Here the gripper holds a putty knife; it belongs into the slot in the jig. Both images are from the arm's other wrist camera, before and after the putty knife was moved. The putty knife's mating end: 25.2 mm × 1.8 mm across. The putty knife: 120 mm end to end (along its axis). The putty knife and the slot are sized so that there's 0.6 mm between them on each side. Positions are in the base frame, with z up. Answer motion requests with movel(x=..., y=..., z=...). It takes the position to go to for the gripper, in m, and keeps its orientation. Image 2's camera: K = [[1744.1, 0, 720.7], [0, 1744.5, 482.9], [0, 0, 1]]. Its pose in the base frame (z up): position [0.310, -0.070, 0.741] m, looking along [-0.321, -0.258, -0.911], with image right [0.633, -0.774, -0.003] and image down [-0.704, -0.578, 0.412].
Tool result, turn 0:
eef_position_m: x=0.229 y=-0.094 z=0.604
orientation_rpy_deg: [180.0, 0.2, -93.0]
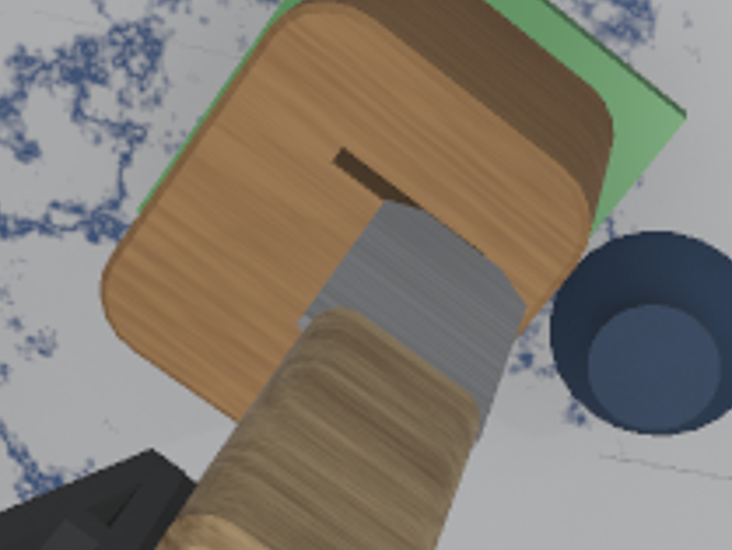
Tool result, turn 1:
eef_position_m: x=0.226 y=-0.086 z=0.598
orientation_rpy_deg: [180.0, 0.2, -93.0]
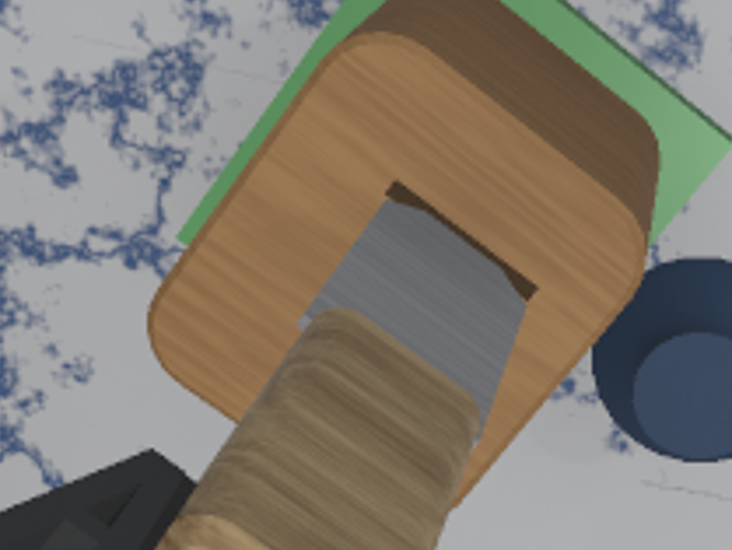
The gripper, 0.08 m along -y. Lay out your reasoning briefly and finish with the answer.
Now at x=0.226 y=-0.086 z=0.598
Move by x=0.000 y=-0.080 z=0.000
x: 0.226 + 0.000 = 0.226
y: -0.086 - 0.080 = -0.166
z: 0.598 + 0.000 = 0.598
So: movel(x=0.226, y=-0.166, z=0.598)
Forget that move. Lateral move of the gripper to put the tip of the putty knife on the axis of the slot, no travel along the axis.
movel(x=0.226, y=-0.086, z=0.598)
